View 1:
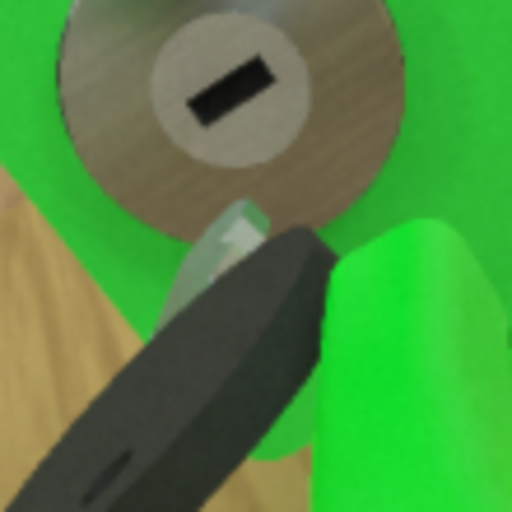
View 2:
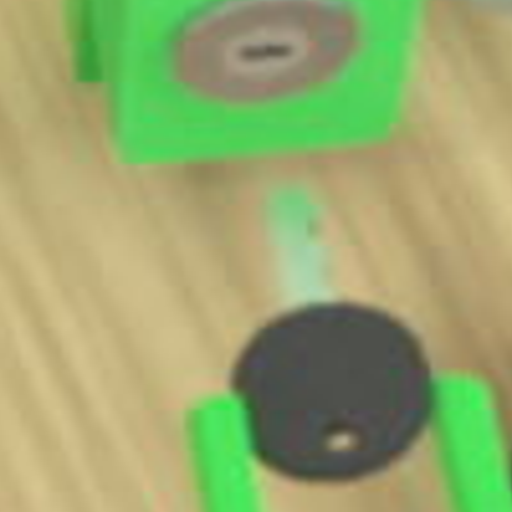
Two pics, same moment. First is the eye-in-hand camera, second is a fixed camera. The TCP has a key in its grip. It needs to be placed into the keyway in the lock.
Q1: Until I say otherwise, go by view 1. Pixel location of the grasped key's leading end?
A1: (233, 224)
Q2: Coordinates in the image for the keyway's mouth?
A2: (231, 91)
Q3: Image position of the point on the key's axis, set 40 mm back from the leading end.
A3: (140, 471)
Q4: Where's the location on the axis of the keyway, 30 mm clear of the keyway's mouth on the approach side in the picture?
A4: (205, 243)
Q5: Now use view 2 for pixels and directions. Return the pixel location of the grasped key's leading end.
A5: (288, 188)
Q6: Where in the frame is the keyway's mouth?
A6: (265, 52)
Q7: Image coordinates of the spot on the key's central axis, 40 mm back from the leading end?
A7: (337, 422)
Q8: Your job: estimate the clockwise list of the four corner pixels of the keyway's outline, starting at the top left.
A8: (240, 49), (291, 44), (289, 55), (239, 60)
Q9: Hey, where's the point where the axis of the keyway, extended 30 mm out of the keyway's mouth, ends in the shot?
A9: (300, 229)
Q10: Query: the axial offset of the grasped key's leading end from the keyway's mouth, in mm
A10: 22 mm
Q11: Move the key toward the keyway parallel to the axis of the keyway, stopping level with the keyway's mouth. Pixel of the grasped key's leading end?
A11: (263, 62)
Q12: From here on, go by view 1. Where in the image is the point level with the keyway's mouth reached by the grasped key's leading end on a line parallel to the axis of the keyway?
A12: (248, 118)
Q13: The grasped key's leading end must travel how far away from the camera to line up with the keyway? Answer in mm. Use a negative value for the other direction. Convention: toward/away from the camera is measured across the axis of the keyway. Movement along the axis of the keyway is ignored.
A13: -2
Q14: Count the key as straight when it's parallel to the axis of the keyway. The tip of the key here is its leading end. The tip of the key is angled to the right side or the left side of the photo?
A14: It is angled to the right side.
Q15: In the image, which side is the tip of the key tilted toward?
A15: Right
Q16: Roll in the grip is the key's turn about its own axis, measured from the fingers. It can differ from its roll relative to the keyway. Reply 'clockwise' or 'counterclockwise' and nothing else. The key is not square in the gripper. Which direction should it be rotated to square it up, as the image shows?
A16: clockwise
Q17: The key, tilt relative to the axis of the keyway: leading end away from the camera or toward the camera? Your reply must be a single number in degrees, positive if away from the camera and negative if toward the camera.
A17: 4
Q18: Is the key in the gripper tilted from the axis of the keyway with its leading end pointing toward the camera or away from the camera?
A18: away
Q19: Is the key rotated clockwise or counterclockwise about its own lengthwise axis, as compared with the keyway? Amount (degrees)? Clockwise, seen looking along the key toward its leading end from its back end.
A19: counterclockwise, 11°
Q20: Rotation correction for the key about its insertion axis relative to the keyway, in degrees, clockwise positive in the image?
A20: +11
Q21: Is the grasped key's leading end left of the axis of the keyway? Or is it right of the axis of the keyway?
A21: right
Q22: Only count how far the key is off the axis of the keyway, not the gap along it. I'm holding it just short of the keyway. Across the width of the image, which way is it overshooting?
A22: To the right.
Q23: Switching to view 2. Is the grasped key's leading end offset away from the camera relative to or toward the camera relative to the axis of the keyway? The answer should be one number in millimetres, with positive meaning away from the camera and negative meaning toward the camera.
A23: 3
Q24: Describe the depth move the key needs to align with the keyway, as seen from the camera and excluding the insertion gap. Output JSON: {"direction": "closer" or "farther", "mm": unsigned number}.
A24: {"direction": "closer", "mm": 3}
